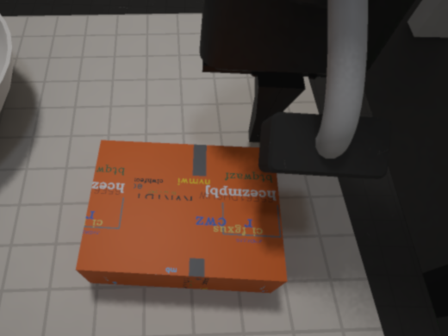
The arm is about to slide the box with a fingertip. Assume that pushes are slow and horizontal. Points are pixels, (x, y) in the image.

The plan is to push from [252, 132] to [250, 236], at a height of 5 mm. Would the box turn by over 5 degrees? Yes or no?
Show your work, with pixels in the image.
In the image, it goes mostly down.
The center of mass is at [183, 214]. Projected to the push's height, it's at [183, 221].
The push's line passes right of the center of mass.
Pushing down, right of the center of mass, turns it clockwise.
Answer: Yes
